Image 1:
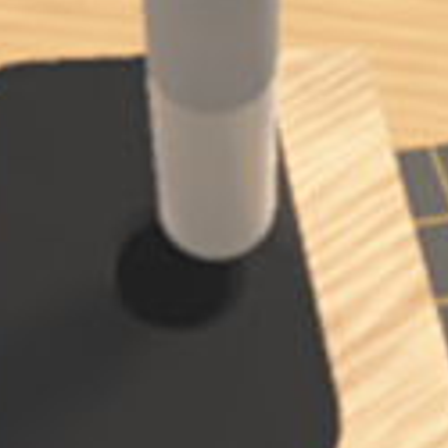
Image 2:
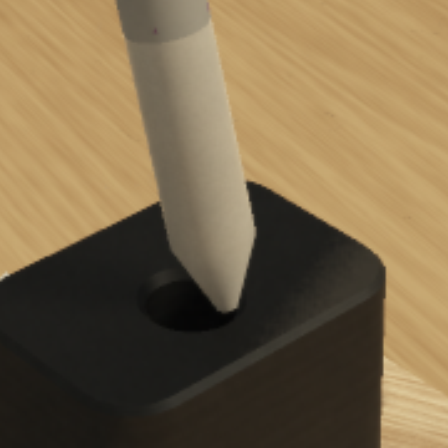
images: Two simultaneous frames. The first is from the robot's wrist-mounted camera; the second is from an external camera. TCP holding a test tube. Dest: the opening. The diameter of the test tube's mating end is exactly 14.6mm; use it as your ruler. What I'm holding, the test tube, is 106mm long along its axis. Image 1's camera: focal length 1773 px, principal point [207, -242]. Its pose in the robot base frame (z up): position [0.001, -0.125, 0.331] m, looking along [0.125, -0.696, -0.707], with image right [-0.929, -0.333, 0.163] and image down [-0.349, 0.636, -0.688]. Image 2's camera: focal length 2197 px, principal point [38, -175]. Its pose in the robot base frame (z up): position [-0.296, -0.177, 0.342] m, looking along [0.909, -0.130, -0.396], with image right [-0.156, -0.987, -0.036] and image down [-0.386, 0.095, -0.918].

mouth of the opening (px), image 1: [175, 267]
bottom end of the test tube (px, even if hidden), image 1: [217, 244]
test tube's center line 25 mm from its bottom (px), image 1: [215, 163]
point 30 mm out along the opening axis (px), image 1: [212, 148]
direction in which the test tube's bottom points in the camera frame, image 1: [0.02, 0.62, 0.78]
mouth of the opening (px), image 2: [191, 298]
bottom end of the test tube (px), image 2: [227, 306]
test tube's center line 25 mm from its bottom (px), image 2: [199, 175]
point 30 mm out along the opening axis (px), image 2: [189, 147]
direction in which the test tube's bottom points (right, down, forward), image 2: [0.21, 0.93, 0.29]
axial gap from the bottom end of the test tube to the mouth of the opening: 1 mm
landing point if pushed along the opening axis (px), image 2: [227, 308]
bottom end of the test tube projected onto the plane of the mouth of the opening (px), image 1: [217, 246]
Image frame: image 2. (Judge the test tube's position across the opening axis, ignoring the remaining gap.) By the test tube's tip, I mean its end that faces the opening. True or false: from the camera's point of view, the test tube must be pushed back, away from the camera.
True
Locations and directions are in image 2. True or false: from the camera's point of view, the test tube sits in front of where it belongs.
True
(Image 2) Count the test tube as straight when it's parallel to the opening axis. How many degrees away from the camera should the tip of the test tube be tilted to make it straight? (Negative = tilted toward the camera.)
5.5°
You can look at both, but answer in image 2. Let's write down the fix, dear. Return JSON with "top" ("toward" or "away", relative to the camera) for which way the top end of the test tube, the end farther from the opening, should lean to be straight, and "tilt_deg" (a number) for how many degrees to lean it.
{"top": "toward", "tilt_deg": 5.5}
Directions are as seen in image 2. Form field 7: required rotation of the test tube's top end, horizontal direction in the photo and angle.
Right, 10.5°
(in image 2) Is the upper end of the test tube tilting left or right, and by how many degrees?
Left, 10.5 degrees
